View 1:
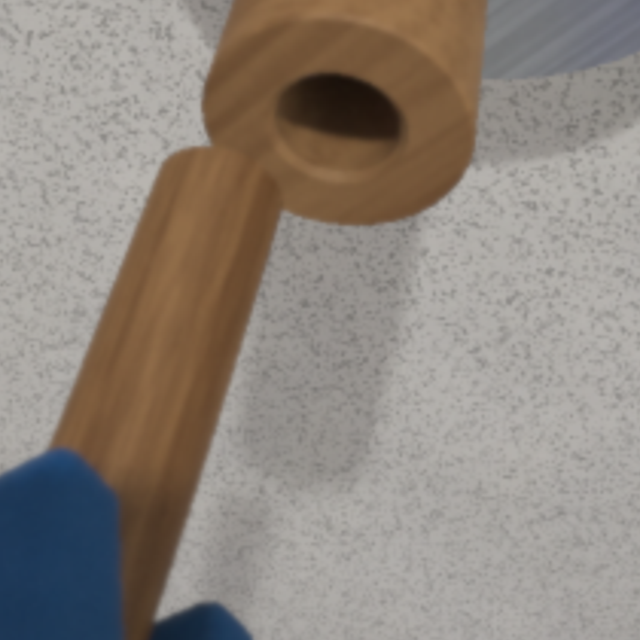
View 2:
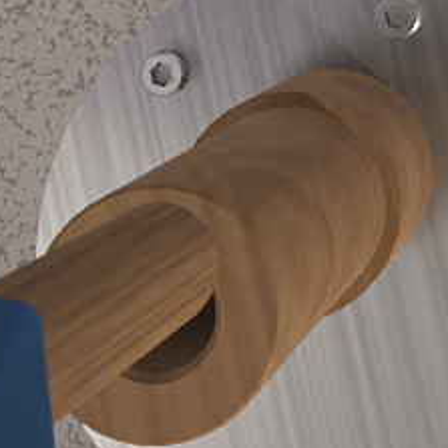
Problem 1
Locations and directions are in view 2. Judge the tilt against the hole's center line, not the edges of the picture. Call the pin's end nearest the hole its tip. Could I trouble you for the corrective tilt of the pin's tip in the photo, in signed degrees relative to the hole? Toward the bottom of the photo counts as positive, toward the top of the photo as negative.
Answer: -2.2°
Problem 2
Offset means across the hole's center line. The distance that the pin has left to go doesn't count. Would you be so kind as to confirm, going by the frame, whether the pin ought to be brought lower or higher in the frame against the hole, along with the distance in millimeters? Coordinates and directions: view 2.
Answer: Lower, 8.1 mm
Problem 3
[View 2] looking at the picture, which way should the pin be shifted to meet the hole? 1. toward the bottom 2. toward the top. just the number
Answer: 1
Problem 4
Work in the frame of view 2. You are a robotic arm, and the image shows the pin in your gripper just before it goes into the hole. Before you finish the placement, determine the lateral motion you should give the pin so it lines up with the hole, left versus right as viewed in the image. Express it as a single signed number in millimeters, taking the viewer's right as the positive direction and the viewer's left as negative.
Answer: -4.5 mm
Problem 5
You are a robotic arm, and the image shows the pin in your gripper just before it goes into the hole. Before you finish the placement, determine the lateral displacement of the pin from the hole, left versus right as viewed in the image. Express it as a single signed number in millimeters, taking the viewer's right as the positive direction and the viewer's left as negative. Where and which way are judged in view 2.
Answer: +4.5 mm
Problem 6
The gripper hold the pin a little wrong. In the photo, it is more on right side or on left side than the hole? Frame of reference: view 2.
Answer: Right side
